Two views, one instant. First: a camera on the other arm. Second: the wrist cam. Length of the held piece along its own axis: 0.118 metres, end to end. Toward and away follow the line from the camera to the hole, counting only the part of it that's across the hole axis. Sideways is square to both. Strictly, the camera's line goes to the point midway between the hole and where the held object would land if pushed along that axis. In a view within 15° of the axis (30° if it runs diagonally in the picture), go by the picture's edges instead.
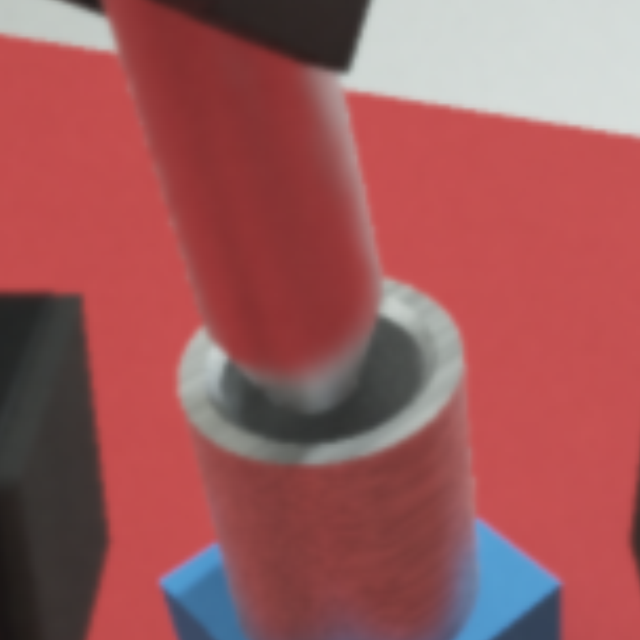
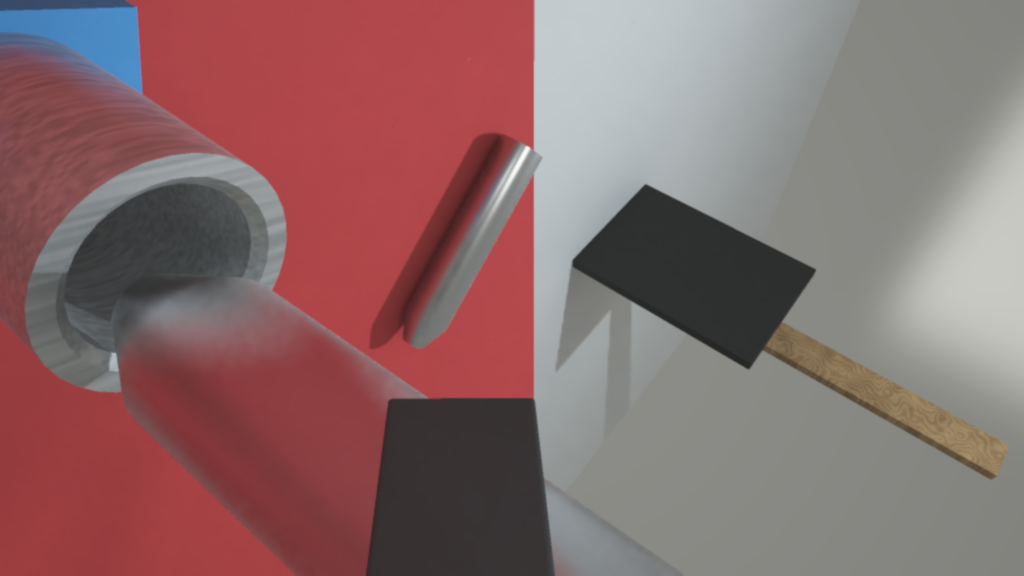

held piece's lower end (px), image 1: (314, 384)
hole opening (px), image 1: (319, 361)
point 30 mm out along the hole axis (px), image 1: (291, 187)
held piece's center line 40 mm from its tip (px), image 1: (249, 135)
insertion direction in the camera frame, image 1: [0.11, 0.76, 0.64]
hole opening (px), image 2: (175, 278)
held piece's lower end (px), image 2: (153, 310)
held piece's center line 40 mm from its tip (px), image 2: (330, 453)
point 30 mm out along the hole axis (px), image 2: (306, 386)
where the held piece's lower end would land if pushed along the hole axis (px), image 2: (151, 307)
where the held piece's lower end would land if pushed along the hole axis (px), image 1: (314, 388)
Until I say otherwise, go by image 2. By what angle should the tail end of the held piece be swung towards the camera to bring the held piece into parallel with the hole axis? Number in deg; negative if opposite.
-4.8
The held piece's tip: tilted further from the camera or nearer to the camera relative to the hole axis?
further
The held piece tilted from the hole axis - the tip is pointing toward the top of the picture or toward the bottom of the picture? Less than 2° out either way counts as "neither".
neither
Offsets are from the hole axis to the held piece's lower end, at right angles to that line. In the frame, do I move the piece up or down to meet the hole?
up
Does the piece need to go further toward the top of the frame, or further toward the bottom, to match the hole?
Further toward the top
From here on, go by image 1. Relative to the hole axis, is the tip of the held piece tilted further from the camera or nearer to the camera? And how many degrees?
nearer, 3.4°
